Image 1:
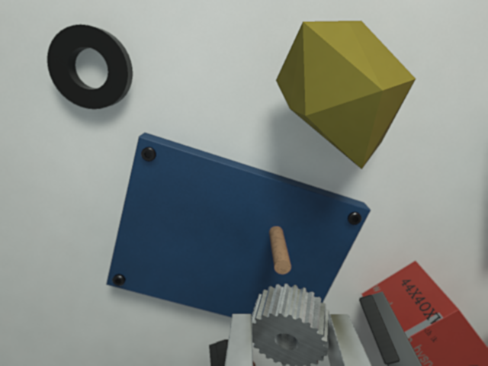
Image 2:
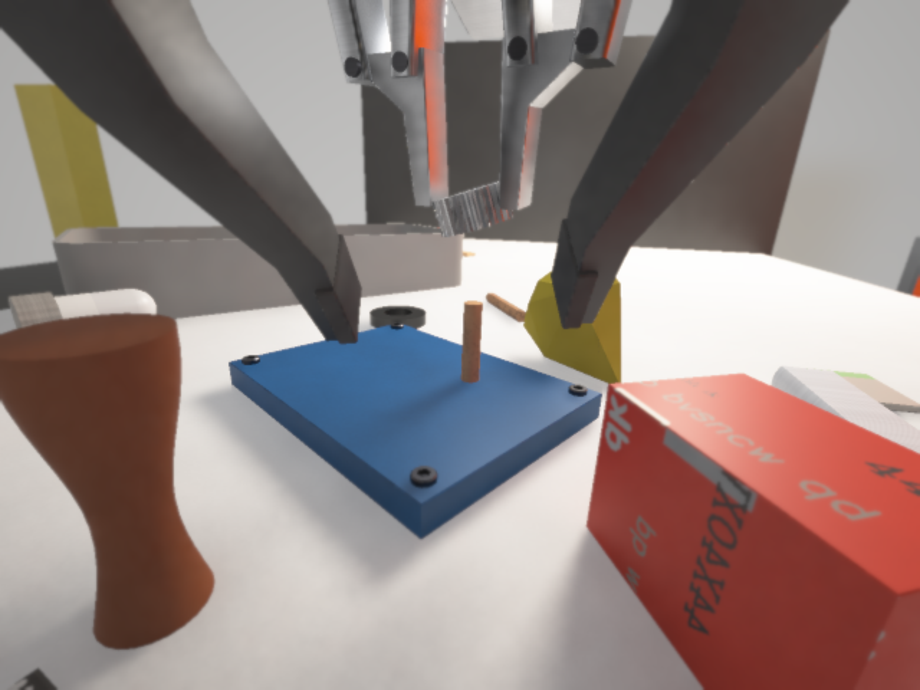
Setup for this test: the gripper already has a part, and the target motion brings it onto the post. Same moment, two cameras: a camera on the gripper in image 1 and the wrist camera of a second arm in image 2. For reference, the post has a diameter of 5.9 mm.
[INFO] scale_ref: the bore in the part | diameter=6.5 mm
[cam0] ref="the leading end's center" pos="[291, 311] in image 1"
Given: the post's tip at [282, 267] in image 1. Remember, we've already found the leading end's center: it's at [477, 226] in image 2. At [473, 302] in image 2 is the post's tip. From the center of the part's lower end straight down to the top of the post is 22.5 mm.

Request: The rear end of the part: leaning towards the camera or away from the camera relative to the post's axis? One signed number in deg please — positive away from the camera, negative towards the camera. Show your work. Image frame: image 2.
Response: If it were straight, the part would be seen about 86° from end-on
It's seen about 85° from end-on
Its rear end leans 86 - 85 = 1° towards the camera, so its leading end points away from the camera
=> -1

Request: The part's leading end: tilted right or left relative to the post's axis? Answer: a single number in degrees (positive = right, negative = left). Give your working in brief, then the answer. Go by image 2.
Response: Leading end at [477, 226]
10 mm back along its center line: [468, 191]
If it were straight, that would be at [478, 189]
The difference has a component of 10.8 px left
At about 3.55 px/mm, that's 10.8 / 3.55 = 3.0 mm
Its rear end leans asin(3.0 / 10) = 17° that way, so its leading end points right
=> 17

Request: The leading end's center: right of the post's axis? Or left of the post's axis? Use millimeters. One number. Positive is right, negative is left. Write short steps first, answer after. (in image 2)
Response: Leading end at [477, 226], post at [473, 302]
Gap along the axis ≈ 22.5 mm
Pushed straight on, it lands at [474, 302]
Its miss has a component of 0.8 px right
Scale that way ≈ 3.27 px/mm
Offset = 0.8 / 3.27 = 0.2 mm
=> 0.2

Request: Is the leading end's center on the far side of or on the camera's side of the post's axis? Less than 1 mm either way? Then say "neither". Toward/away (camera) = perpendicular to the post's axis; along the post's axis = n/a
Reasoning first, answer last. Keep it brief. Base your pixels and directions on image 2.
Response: Image 2: leading end at [477, 226], post at [473, 302]
Image 1: leading end at [291, 311], post at [282, 267]
Let g be the gap along the axis, d the offset away from image 2's camera, and s the offset to the right in image 2
s ≈ 0.2 mm
In image 2 it looks 22.0 mm out along the axis: 0.97 g + 0.23 d = 22.0
In image 1 it looks 12.7 mm out along the axis: 0.58 g - 0.79 d - 0.16 s = 12.7
Solving: g = 22.6 mm, d = 0.5 mm
=> neither
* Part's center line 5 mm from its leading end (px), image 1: [289, 325]
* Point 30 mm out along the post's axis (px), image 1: [295, 333]
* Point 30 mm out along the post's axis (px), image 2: [477, 199]
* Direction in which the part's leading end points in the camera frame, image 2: [0.27, 0.90, 0.33]
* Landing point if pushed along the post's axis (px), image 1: [282, 265]

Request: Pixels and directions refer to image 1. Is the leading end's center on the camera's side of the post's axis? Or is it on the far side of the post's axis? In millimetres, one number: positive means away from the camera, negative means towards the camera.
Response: -0.6
